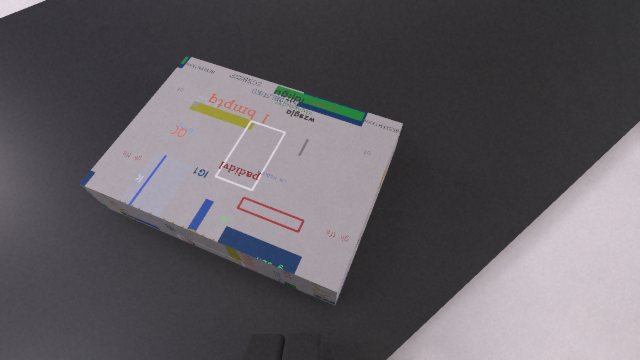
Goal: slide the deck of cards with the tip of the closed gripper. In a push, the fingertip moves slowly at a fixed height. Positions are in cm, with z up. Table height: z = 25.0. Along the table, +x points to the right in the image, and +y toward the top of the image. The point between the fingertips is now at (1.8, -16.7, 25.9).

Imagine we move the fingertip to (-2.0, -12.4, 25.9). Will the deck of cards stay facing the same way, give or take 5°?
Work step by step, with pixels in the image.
The push goes from (285, 354) to (175, 213).
In the image, it goes mostly up.
The center of mass is at (252, 166).
The push's line passes left of the center of mass.
Pushing up, left of the center of mass, turns it clockwise.
Answer: No.

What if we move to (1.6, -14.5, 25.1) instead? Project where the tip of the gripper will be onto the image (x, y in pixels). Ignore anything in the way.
(282, 282)

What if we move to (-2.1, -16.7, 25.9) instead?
(142, 354)

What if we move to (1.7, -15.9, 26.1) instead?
(282, 323)
